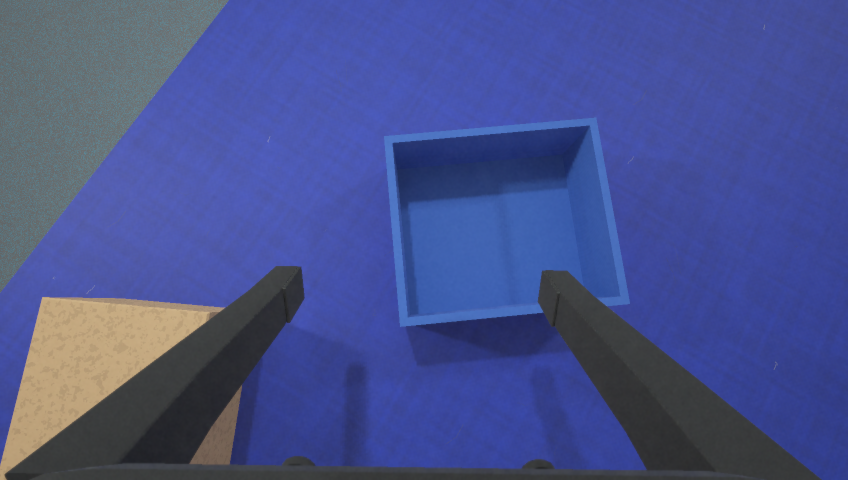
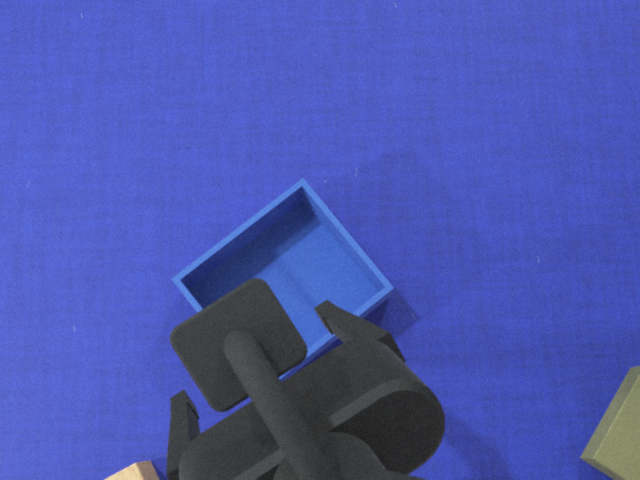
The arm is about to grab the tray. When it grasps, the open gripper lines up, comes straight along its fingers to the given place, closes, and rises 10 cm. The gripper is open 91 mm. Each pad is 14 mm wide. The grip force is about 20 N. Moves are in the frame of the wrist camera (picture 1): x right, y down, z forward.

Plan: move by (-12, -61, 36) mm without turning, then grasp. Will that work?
No.

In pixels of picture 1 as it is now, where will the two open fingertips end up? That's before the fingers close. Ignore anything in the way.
(302, 146) and (491, 149)

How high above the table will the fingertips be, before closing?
53 mm
